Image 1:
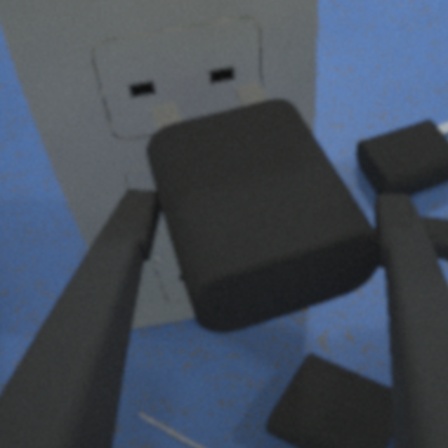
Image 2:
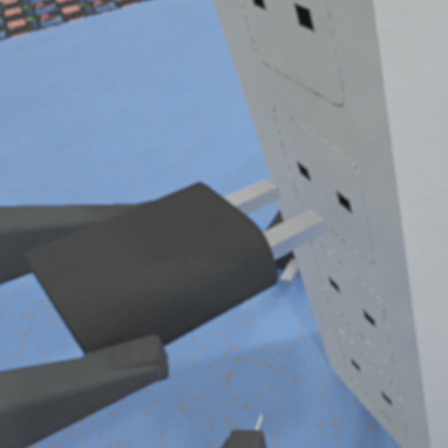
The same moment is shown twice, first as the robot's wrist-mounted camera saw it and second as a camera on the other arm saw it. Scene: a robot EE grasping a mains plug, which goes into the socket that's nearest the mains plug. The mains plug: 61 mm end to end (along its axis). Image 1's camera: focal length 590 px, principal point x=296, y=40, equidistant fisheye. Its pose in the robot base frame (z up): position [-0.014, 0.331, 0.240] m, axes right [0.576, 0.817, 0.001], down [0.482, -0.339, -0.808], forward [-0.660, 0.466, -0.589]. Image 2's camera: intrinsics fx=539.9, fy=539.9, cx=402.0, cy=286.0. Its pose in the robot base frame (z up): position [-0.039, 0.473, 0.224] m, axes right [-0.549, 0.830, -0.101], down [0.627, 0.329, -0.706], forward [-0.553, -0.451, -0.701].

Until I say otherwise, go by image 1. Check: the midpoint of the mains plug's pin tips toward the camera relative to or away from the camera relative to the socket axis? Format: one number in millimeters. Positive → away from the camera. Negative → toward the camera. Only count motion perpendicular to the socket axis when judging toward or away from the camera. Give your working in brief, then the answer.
Image 1: tip at x=205, y=99, socket at x=182, y=82
Image 2: tip at x=296, y=203, socket at x=323, y=186
Let g be the gap along the axis, d the offset away from image 1's camera, and s the offset to the right in image 1
s ≈ 5.0 mm
In image 1 it looks 5.4 mm out along the axis: 0.64 g + 0.77 d - 0.02 s = 5.4
In image 2 it looks 8.5 mm out along the axis: 0.94 g + 0.18 d - 0.3 s = 8.5
Solving: g = 11.0 mm, d = -2.0 mm
Answer: -2.0
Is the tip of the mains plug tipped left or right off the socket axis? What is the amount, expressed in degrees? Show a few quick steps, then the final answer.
Tip at x=205, y=99
50 mm back along its center line: x=271, y=244
If it were straight, that would be at x=251, y=261
The difference has a component of 23.3 px right
At about 5.16 px/mm, that's 23.3 / 5.16 = 4.5 mm
Its rear end leans asin(4.5 / 50) = 5° that way, so its tip points left
Answer: left, 5°
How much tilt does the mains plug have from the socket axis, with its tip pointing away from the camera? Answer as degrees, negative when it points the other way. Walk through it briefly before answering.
Tip at x=205, y=99
50 mm back along its center line: x=271, y=244
If it were straight, that would be at x=251, y=261
The difference has a component of 9.9 px toward the camera
At about 2.75 px/mm, that's 9.9 / 2.75 = 3.6 mm
Its rear end leans asin(3.6 / 50) = 4° that way, so its tip points away from the camera
Answer: 4
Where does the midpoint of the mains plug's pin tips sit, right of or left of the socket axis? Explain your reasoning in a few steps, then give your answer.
Tip at x=205, y=99, socket at x=182, y=82
Gap along the axis ≈ 11.0 mm
Pushed straight in, it lands at x=198, y=72
Its miss has a component of 18.5 px right
Scale that way ≈ 3.7 px/mm
Offset = 18.5 / 3.7 = 5.0 mm
Answer: right
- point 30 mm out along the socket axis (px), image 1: x=200, y=162
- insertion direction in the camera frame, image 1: [-0.29, -0.57, 0.77]
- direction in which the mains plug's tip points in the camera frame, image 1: [-0.36, -0.48, 0.80]
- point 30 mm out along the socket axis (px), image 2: x=227, y=233
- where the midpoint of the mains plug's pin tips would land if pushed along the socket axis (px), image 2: x=330, y=186
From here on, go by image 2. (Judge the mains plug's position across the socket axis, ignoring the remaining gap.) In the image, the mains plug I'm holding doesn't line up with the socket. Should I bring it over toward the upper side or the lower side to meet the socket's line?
upper
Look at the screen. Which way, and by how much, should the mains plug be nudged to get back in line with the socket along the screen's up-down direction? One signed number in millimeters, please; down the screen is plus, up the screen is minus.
-0.9 mm
